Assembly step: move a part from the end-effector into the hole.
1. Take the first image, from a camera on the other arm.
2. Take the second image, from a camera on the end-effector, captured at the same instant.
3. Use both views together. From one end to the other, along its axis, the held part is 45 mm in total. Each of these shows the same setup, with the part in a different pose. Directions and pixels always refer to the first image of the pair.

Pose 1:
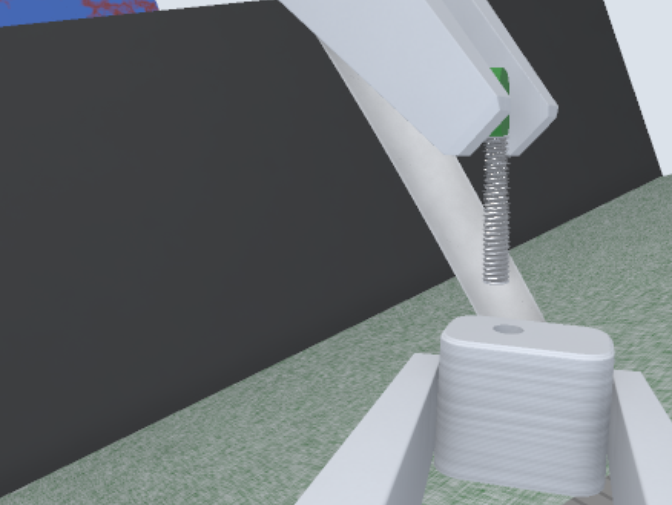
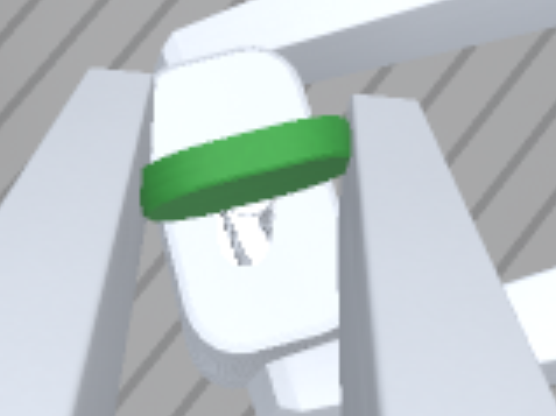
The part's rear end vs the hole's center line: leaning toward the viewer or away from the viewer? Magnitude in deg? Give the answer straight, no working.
2 degrees away

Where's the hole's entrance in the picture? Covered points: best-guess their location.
[508, 329]

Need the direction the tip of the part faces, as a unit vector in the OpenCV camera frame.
[0.00, 1.00, 0.04]

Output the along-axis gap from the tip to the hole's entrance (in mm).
10

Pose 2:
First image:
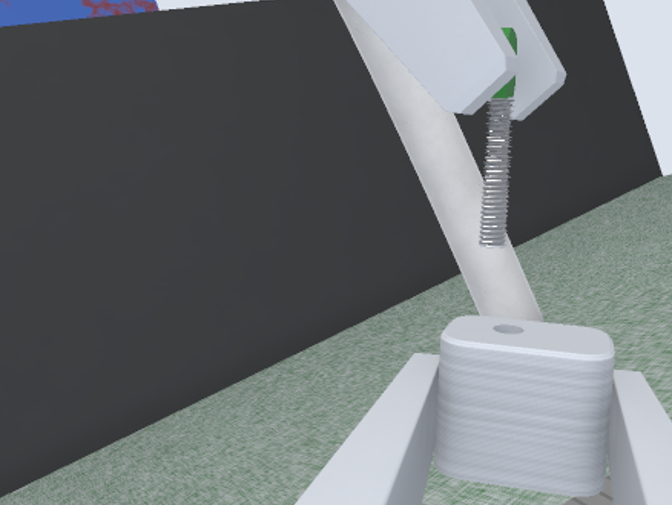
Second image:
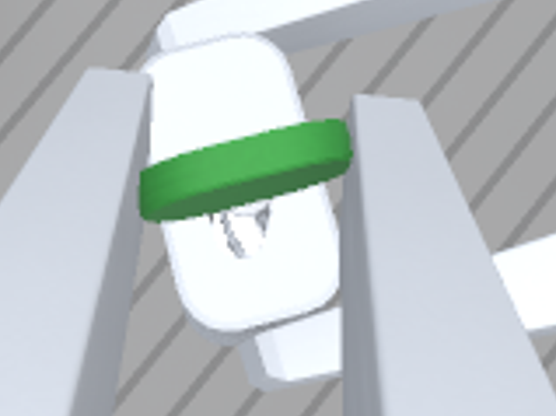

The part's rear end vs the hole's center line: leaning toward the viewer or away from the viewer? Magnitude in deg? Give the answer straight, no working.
0 degrees

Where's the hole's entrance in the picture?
[508, 329]

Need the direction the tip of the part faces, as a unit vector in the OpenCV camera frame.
[-0.06, 0.99, 0.08]

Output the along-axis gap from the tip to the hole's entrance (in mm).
18

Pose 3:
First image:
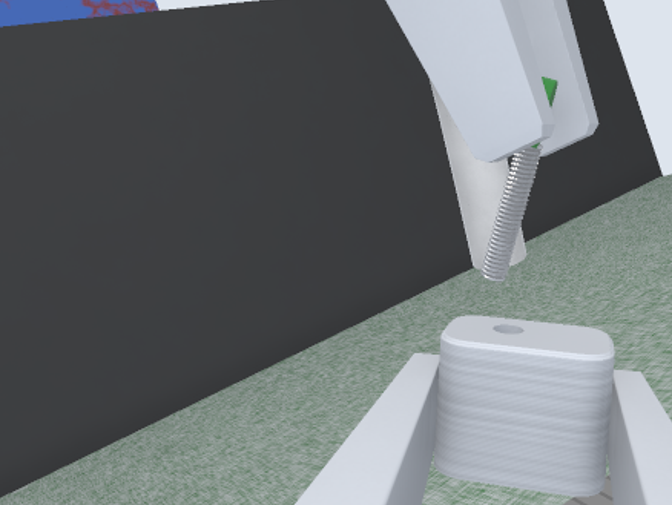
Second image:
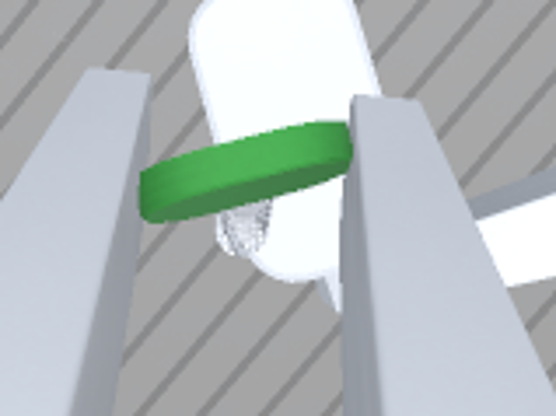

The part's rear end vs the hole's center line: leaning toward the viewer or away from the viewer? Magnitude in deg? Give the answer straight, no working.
9 degrees toward

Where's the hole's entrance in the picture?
[508, 329]

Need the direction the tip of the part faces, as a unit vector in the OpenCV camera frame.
[-0.24, 0.94, 0.24]

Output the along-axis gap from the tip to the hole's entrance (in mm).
9

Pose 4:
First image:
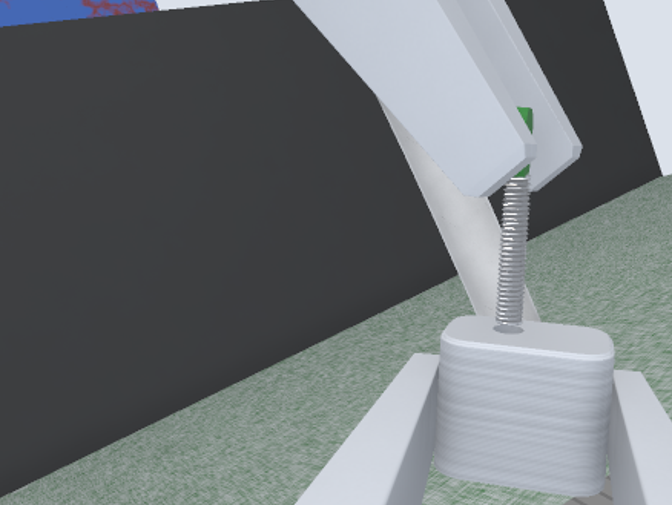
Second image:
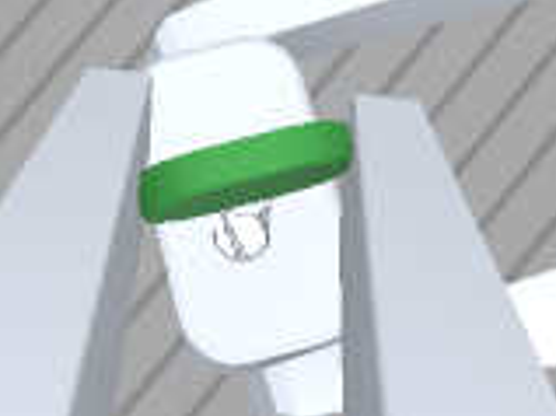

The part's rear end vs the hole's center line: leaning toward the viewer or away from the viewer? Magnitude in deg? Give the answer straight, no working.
0 degrees

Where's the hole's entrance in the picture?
[508, 329]

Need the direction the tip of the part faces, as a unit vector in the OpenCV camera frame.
[-0.06, 1.00, 0.08]

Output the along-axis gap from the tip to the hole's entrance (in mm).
2
